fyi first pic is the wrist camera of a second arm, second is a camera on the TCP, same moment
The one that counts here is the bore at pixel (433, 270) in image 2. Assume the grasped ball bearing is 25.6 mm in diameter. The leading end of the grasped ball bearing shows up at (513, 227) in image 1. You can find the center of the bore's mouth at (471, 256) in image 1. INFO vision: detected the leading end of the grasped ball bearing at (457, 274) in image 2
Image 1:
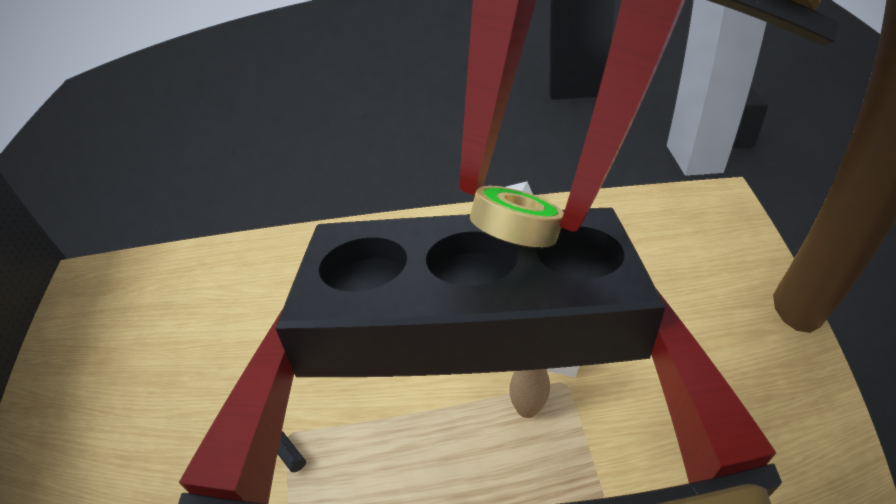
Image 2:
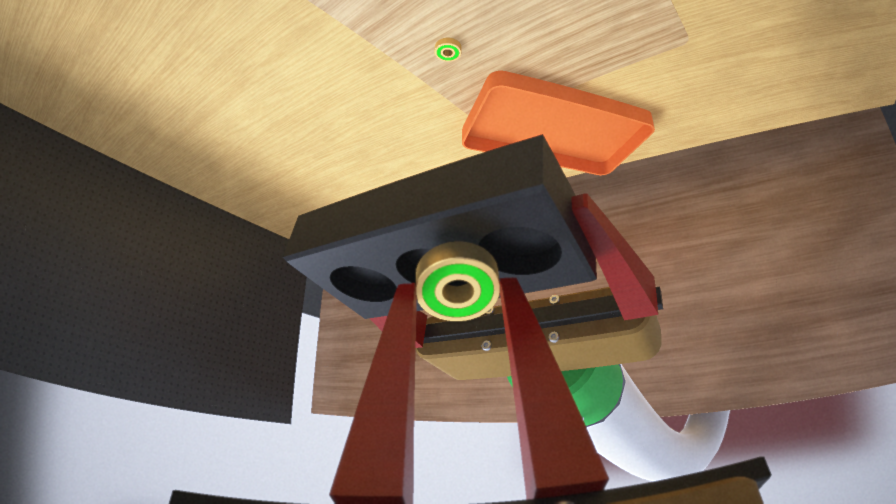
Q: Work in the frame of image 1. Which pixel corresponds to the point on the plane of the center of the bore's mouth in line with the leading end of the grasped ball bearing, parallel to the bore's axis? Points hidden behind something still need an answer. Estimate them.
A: (513, 246)

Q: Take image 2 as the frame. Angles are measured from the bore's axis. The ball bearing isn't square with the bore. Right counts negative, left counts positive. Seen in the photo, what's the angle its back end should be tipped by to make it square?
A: 6.7°

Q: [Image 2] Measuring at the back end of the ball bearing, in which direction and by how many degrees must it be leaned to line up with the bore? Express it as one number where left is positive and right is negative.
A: +6.7°

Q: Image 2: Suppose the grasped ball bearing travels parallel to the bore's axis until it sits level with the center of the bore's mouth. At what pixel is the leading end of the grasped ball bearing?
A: (459, 257)

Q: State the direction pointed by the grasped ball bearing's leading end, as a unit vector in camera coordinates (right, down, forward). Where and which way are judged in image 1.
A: [-0.23, 0.90, 0.38]

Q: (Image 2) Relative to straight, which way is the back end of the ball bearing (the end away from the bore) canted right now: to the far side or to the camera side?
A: Camera side

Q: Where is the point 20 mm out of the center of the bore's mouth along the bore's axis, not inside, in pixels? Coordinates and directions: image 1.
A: (468, 194)

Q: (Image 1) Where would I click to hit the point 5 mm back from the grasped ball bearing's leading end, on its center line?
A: (518, 211)

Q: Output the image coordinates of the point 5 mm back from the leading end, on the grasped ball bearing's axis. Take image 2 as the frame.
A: (457, 285)

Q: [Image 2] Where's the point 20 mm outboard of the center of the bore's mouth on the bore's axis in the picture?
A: (424, 323)

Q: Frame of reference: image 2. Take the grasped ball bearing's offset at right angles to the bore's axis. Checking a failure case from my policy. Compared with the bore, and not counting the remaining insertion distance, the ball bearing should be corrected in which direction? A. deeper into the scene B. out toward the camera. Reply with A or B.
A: A

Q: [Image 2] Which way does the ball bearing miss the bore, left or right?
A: right

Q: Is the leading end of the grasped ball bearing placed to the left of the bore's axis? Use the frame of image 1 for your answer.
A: no
